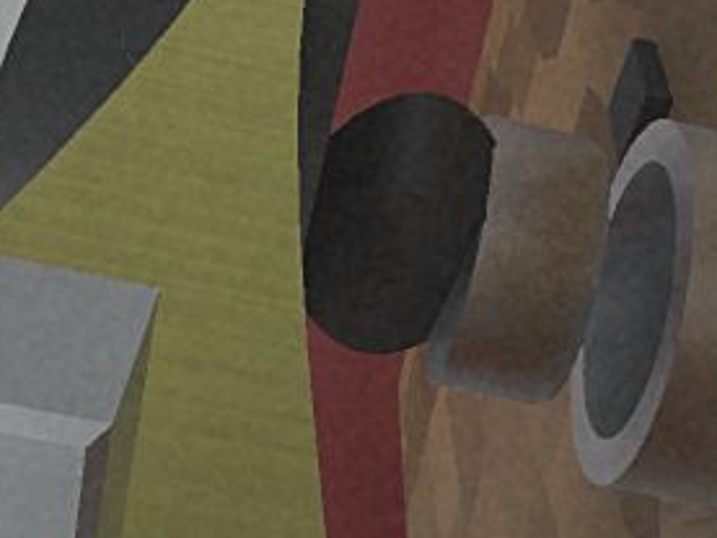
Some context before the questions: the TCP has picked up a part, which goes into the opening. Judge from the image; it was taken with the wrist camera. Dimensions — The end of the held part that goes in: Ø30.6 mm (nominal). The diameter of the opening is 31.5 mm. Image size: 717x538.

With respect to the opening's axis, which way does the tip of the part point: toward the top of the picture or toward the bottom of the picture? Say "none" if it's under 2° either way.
none
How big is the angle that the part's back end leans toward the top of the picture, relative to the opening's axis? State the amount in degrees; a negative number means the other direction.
1
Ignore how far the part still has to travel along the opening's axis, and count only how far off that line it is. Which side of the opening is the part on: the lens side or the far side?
the far side
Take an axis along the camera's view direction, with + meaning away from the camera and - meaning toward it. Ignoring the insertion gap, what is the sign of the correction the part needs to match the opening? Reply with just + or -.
-
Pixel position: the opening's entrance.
[625, 297]
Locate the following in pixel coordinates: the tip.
[569, 271]
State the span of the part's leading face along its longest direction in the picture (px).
258 px
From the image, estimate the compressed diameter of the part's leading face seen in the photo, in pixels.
57 px
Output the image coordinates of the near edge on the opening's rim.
[668, 306]
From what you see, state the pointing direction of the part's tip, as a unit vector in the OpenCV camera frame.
[0.96, 0.23, 0.14]
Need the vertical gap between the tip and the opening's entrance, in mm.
7 mm
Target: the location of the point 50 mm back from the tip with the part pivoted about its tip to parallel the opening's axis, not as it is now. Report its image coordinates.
[125, 179]
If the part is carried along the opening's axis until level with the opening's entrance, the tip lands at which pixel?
[624, 282]
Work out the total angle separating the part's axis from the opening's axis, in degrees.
1°
